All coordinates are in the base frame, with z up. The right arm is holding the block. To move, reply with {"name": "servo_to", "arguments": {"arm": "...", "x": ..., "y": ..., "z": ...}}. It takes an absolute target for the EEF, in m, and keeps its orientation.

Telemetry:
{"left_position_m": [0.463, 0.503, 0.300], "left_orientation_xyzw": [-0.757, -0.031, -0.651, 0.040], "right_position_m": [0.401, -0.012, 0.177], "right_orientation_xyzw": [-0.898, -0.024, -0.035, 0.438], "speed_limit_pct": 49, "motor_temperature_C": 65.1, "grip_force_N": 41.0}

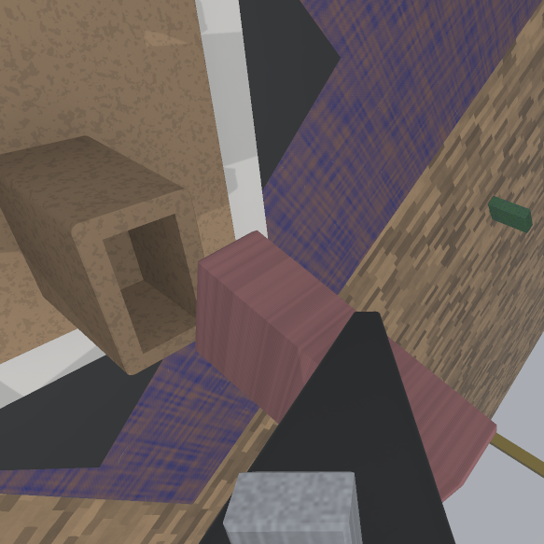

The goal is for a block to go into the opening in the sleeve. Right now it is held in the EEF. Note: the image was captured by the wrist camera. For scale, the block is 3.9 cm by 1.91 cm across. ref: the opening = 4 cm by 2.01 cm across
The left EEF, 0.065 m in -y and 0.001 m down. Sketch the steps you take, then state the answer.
Now at [0.463, 0.503, 0.300]
Move by [0.000, -0.065, -0.001]
x: 0.463 + 0.000 = 0.463
y: 0.503 - 0.065 = 0.438
z: 0.300 - 0.001 = 0.299
Final answer: {"name": "servo_to", "arguments": {"arm": "left", "x": 0.463, "y": 0.438, "z": 0.299}}

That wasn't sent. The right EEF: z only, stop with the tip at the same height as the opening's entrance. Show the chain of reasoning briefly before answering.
Now at [0.401, -0.012, 0.177]
Move by [0.000, 0.000, -0.019]
x: 0.401 + 0.000 = 0.401
y: -0.012 + 0.000 = -0.012
z: 0.177 - 0.019 = 0.158
Final answer: {"name": "servo_to", "arguments": {"arm": "right", "x": 0.401, "y": -0.012, "z": 0.158}}
